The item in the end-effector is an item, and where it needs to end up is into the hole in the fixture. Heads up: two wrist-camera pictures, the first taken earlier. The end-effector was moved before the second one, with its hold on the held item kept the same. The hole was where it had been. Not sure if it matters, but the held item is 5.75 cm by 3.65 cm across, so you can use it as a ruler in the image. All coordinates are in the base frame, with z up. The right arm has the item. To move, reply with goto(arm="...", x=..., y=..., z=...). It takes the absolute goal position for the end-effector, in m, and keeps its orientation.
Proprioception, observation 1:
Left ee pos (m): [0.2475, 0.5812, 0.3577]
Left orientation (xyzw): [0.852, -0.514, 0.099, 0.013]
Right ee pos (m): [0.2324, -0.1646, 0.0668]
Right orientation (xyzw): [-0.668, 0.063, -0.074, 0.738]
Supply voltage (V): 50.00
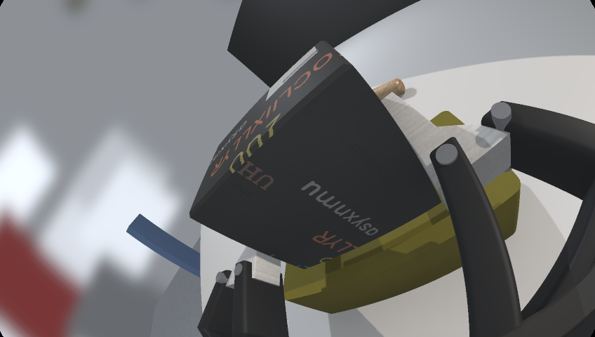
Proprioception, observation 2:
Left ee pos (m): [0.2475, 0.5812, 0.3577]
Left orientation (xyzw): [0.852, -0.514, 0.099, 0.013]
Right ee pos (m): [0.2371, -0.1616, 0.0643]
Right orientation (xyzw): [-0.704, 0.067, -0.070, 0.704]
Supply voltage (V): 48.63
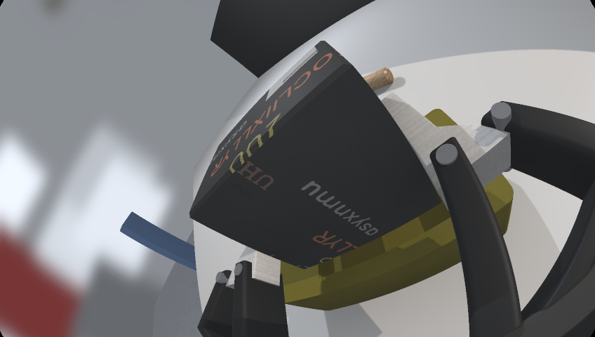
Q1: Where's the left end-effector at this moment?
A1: [0.2475, 0.5812, 0.3577]
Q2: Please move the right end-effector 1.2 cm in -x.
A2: goto(arm="right", x=0.2251, y=-0.1616, z=0.0643)
